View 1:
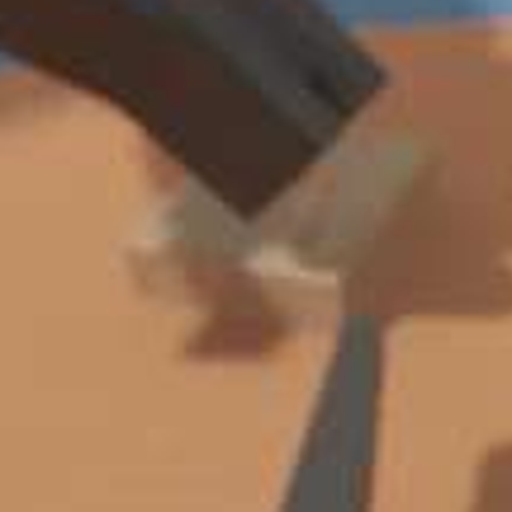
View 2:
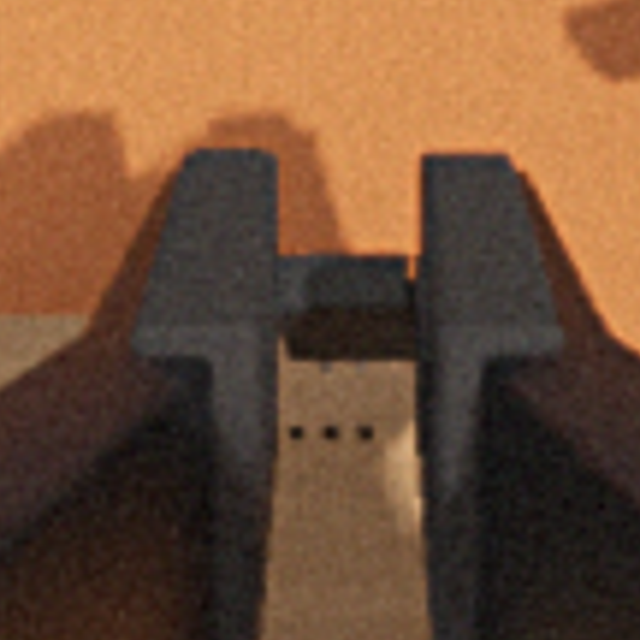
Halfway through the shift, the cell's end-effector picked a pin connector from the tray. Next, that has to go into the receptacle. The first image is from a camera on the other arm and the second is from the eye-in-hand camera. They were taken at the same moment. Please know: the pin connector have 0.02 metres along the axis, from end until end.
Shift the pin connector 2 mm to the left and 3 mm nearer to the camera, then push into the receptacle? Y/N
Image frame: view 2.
No. Swing the pin connector's top 5 degrees to the right and 5 degrees further from the camera, pivoting on its tip. Then make that move, and push it straight in.
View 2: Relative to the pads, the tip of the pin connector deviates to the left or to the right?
right
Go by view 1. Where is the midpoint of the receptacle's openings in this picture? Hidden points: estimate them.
(308, 234)
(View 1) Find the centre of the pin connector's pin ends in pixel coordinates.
(313, 205)
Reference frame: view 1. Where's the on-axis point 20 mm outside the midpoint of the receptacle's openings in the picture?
(294, 119)
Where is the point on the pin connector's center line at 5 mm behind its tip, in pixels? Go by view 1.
(309, 175)
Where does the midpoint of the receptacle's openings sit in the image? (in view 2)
(331, 433)
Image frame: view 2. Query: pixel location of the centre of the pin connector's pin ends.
(360, 366)
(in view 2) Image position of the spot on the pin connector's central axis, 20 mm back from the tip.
(340, 279)
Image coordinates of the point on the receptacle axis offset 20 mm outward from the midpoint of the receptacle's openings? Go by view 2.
(334, 335)
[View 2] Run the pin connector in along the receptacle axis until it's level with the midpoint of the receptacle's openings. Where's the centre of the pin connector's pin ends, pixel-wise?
(358, 399)
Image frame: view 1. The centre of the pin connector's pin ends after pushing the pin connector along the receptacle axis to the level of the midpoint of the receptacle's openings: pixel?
(318, 244)
